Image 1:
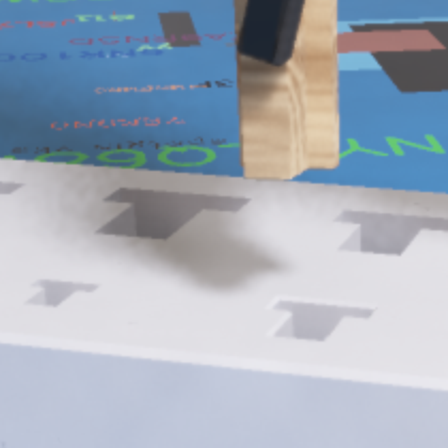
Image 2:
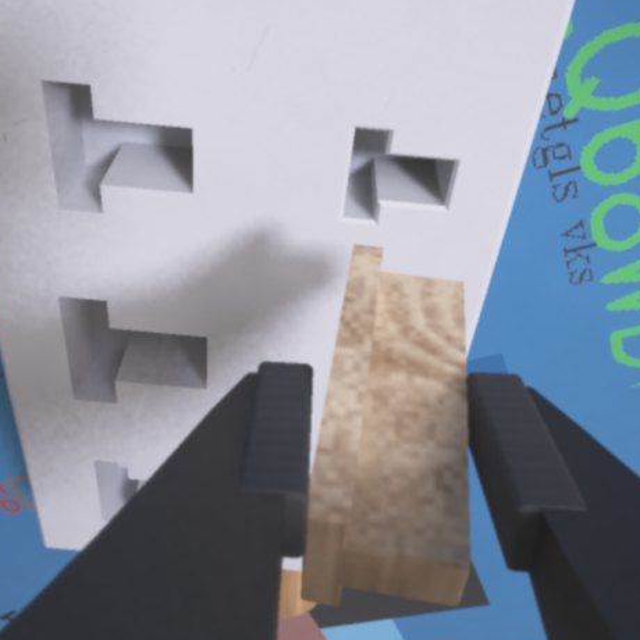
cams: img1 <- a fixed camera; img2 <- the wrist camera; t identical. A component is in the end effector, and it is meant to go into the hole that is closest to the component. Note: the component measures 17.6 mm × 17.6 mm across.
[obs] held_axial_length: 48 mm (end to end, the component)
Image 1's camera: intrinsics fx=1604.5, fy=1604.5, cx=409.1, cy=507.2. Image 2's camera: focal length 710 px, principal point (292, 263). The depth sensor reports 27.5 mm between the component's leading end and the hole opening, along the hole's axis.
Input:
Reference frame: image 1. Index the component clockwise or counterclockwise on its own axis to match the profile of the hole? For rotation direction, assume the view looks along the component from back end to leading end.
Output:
clockwise
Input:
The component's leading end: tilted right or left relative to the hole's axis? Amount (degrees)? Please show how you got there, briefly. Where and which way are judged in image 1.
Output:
Leading end at (280, 172)
10 mm back along its center line: (278, 115)
If it were straight, that would be at (278, 117)
The difference has a component of 0.2 px right
At about 5.64 px/mm, that's 0.2 / 5.64 = 0.0 mm
Its back end leans asin(0.0 / 10) = 0° that way
Final answer: 0 deg
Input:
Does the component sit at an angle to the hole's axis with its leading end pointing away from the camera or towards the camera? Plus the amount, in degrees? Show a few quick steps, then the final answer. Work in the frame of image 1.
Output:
Leading end at (280, 172)
10 mm back along its center line: (278, 115)
If it were straight, that would be at (278, 117)
The difference has a component of 1.7 px away from the camera
At about 1.42 px/mm, that's 1.7 / 1.42 = 1.2 mm
Its back end leans asin(1.2 / 10) = 7° that way, so its leading end points towards the camera
Final answer: 7 deg towards
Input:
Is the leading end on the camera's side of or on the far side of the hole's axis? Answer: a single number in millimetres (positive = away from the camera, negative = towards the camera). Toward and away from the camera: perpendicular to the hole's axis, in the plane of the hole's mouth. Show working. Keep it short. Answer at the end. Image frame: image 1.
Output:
Image 1: leading end at (280, 172), hole at (311, 318)
Image 2: leading end at (404, 293), hole at (399, 181)
Let g be the gap along the axis, d the offset away from image 1's camera, and s the offset to the right in image 1
s ≈ -4.9 mm
In image 1 it looks 26.3 mm out along the axis: 0.93 g + 0.36 d = 26.3
In image 2 it looks -1.6 mm across the axis (right is positive): -1.0 d - 0.04 s = -1.6
Solving: g = 27.6 mm, d = 1.8 mm
Final answer: 1.8
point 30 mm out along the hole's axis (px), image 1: (307, 161)
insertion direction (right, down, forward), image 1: [0.00, 0.88, 0.47]
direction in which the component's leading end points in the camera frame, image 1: [0.00, 0.93, 0.36]
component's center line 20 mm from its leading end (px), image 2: (397, 383)
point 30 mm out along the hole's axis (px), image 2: (412, 277)
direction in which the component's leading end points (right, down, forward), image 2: [0.17, -0.60, 0.78]
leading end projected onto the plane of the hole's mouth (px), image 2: (393, 204)
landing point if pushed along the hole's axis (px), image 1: (285, 315)
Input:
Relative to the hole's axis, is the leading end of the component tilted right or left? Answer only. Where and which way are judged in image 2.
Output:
right
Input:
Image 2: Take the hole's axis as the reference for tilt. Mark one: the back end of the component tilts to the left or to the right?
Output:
left
